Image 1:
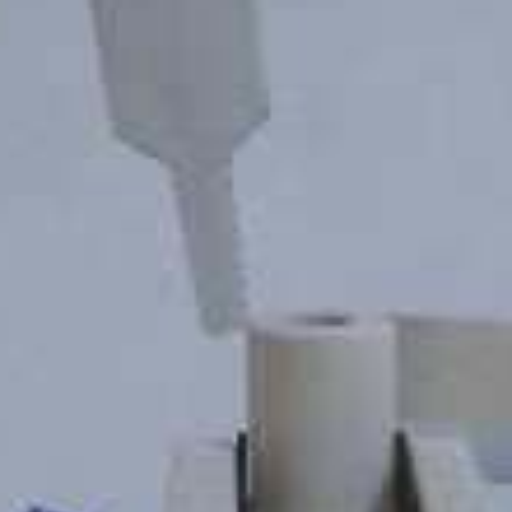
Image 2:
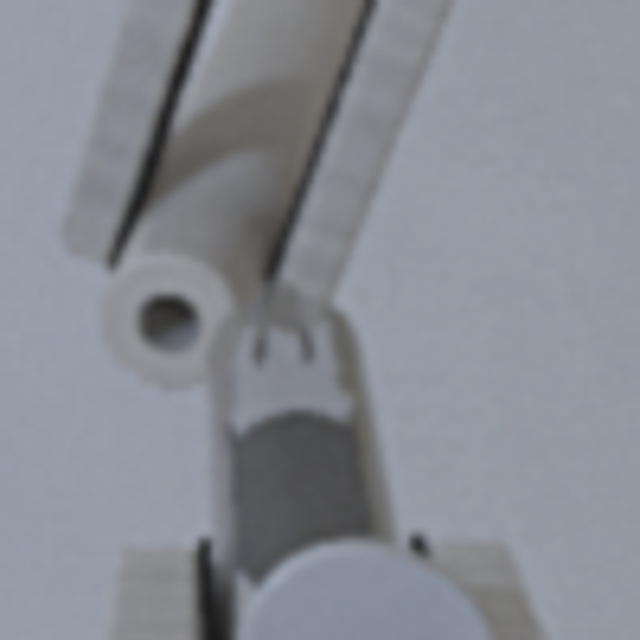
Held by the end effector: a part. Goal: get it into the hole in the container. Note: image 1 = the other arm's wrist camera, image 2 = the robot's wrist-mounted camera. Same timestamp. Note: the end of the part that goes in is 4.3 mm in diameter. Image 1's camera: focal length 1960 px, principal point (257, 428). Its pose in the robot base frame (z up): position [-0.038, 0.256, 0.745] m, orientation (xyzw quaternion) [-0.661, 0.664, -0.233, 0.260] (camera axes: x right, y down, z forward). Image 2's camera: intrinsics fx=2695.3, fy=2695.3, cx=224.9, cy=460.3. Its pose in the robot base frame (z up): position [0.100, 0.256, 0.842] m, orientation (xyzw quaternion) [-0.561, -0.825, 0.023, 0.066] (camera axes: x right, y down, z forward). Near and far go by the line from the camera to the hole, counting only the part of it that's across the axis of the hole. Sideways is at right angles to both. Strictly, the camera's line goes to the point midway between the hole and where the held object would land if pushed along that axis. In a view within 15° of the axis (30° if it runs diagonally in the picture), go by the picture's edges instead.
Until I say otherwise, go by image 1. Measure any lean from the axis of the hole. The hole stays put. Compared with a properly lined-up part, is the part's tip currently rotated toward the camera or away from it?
The tip is rotated 9° away from the camera.

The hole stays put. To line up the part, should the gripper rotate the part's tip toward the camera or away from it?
Rotate the tip 9° toward the camera.

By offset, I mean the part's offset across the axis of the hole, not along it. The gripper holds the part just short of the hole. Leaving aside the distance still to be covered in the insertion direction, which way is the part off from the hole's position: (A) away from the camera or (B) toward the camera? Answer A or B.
B

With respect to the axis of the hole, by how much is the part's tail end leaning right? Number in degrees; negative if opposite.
-8

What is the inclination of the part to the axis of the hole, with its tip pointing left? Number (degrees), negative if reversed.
-8

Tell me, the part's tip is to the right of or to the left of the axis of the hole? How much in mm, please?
Left, 7.1 mm
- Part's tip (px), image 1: (225, 326)
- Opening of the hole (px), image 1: (321, 320)
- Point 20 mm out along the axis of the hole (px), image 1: (321, 49)
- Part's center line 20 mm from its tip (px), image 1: (181, 52)
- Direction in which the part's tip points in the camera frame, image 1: [0.14, 0.92, 0.37]
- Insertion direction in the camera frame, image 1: [0.01, 0.98, 0.22]
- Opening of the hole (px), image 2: (169, 323)
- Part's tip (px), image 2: (277, 300)
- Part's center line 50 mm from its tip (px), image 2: (307, 564)
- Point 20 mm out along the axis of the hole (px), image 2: (116, 440)
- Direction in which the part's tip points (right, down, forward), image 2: [-0.02, -0.36, 0.93]
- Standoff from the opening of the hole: 0.5 mm
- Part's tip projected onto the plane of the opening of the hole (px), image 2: (278, 297)
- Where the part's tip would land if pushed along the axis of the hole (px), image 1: (225, 333)

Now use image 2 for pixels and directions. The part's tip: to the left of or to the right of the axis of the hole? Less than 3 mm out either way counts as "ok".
Right

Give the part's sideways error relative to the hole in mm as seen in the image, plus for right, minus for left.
+6.9 mm
